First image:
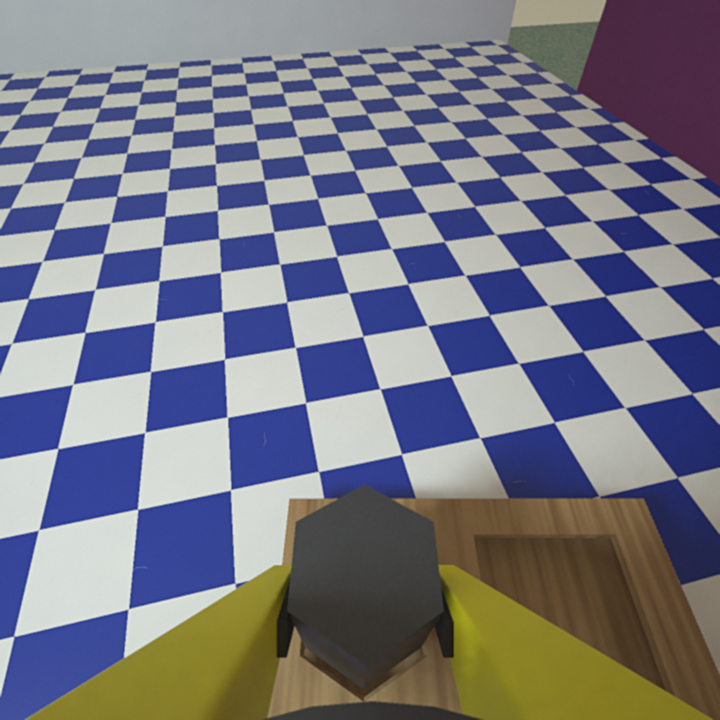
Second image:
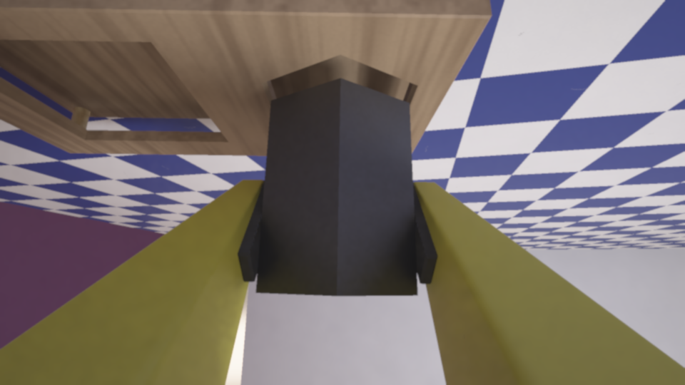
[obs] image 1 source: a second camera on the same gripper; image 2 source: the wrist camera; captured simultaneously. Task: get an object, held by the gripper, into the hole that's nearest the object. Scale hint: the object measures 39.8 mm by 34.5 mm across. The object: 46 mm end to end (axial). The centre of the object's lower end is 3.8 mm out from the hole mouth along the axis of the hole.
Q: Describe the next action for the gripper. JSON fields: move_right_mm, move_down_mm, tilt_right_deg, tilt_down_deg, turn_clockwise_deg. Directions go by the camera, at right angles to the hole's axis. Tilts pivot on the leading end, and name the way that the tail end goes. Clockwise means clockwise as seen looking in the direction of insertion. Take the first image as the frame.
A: {"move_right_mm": 0.1, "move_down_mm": 0.4, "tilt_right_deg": 0, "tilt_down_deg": 0, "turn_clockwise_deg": 0}
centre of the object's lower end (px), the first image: (363, 610)
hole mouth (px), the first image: (363, 614)
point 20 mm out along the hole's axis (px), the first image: (364, 598)
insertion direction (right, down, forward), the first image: [0.00, 0.66, 0.75]
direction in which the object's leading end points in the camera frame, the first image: [0.00, 0.66, 0.75]
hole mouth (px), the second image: (339, 107)
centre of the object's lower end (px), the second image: (340, 120)
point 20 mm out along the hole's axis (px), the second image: (338, 175)
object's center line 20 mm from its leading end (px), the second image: (338, 189)
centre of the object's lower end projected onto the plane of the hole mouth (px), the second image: (340, 108)
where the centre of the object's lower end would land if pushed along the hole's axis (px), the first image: (363, 613)
